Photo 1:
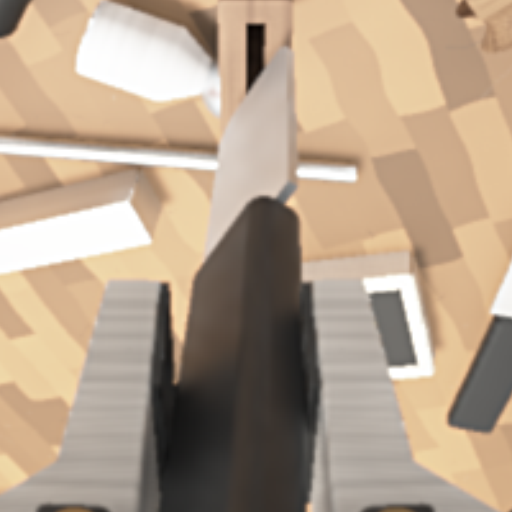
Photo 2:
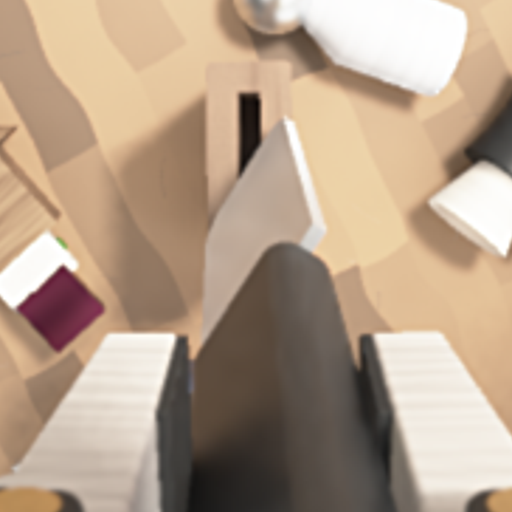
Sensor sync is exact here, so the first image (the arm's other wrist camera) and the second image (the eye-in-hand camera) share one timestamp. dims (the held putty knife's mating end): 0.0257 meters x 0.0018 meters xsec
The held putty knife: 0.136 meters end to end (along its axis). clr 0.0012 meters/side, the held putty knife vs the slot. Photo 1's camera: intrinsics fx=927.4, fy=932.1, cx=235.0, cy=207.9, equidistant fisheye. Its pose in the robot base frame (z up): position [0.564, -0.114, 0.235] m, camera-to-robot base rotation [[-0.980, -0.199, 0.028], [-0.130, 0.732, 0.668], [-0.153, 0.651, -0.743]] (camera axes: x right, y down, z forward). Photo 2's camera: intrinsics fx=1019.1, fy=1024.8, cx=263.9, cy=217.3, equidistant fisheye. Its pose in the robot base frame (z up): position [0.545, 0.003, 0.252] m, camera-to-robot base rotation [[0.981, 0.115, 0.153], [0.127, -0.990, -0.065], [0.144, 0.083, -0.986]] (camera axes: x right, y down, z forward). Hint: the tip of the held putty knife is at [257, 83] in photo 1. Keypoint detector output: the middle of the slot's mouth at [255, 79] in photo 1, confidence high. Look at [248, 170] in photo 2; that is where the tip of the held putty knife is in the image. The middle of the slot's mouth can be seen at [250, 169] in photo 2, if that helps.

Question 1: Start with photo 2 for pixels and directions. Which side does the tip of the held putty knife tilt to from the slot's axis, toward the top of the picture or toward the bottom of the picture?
Up
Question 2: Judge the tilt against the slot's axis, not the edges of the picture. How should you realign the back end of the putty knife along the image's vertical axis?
Tilt it up
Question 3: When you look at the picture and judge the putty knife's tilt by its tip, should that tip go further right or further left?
The tip should go further right.
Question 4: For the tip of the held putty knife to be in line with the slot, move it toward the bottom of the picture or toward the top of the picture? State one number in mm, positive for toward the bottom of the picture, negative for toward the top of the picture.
0.0
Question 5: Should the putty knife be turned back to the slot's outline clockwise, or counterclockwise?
counterclockwise
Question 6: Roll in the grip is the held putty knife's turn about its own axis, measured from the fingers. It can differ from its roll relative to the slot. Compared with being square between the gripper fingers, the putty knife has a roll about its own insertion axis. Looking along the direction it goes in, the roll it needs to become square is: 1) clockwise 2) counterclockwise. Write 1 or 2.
2
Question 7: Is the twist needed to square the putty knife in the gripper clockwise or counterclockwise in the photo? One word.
counterclockwise
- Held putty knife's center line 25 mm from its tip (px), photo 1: [253, 131]
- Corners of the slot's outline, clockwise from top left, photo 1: [245, 23], [265, 23], [264, 131], [245, 131]
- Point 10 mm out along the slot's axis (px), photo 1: [255, 105]
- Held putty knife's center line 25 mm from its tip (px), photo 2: [251, 210]
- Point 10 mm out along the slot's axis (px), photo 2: [249, 172]
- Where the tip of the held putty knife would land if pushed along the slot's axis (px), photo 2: [248, 170]
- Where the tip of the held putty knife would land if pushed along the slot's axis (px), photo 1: [257, 79]
